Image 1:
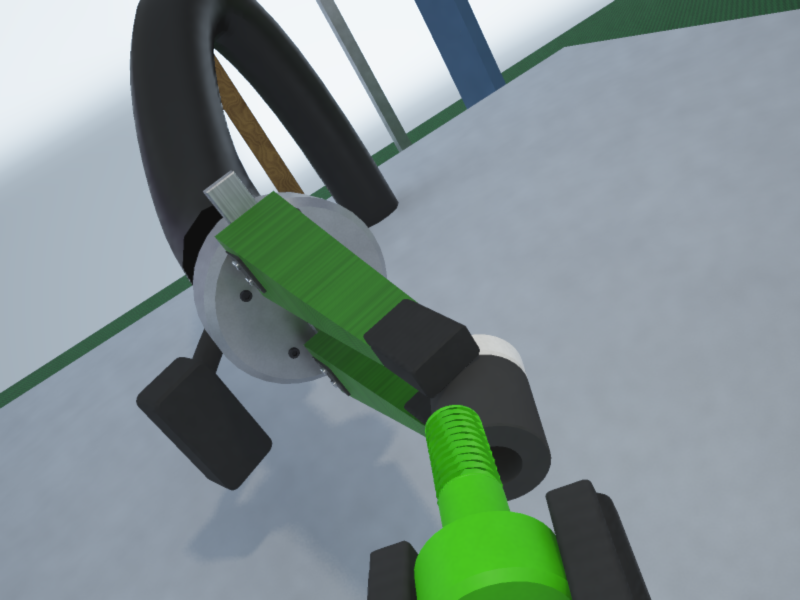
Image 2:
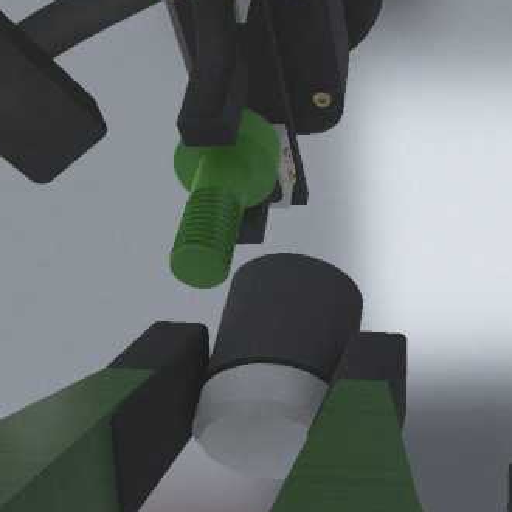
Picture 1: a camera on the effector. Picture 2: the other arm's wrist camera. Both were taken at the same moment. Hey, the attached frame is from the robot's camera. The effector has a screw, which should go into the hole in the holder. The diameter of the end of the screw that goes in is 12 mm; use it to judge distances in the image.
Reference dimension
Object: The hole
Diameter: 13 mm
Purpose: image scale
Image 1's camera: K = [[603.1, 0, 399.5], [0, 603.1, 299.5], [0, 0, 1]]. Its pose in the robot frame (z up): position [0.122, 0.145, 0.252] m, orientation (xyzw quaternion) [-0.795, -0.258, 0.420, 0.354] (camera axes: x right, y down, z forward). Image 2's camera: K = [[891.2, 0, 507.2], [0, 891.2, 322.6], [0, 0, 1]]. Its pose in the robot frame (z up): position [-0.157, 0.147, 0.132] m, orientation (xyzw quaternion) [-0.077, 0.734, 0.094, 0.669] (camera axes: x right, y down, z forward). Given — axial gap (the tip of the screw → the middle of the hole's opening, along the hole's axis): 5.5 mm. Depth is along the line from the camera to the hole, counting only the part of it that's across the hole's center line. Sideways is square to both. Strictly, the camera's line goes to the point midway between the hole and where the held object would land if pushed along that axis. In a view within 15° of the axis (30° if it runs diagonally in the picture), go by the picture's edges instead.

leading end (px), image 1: (452, 427)
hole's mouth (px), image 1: (494, 466)
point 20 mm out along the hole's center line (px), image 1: (509, 543)
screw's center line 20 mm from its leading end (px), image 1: (471, 499)
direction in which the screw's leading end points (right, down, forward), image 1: [-0.08, -0.44, 0.90]
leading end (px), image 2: (198, 269)
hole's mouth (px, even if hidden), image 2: (297, 296)
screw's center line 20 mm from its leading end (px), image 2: (215, 207)
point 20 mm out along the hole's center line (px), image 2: (312, 225)
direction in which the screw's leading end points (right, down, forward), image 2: [0.06, 0.71, -0.70]
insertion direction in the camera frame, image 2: [-0.01, 0.78, -0.62]
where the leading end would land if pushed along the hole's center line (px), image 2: (192, 289)
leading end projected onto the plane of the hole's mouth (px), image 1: (450, 408)

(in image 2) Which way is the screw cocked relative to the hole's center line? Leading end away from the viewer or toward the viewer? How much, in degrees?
7° toward

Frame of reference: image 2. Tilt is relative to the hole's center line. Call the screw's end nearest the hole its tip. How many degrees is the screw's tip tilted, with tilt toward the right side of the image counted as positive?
2°

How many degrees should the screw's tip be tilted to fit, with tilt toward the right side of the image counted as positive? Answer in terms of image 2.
-2°
